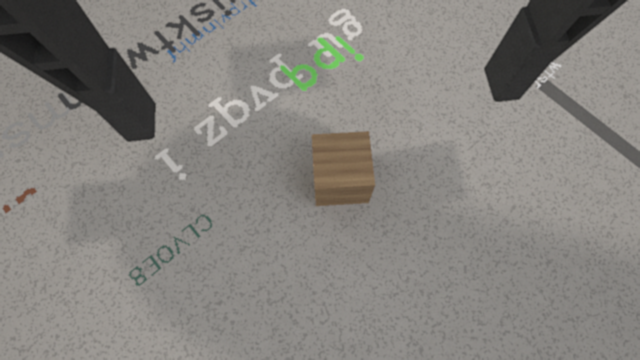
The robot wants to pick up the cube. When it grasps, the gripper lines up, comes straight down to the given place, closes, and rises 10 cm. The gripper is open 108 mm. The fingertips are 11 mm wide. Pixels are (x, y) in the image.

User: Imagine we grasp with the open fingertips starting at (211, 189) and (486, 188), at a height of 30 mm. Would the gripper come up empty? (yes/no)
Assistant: yes
